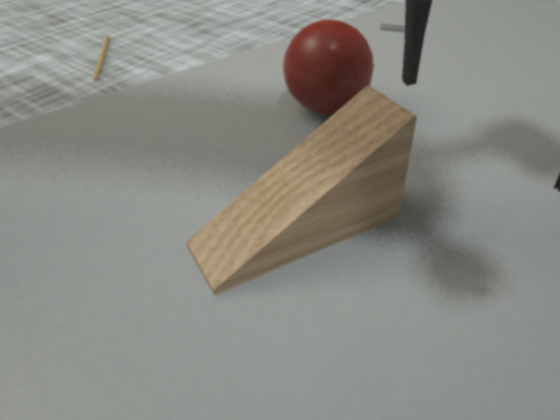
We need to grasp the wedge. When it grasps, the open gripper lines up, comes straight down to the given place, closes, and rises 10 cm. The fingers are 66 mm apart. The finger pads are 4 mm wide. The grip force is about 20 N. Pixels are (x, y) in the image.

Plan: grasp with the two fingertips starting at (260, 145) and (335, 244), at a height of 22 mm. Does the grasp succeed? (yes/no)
yes
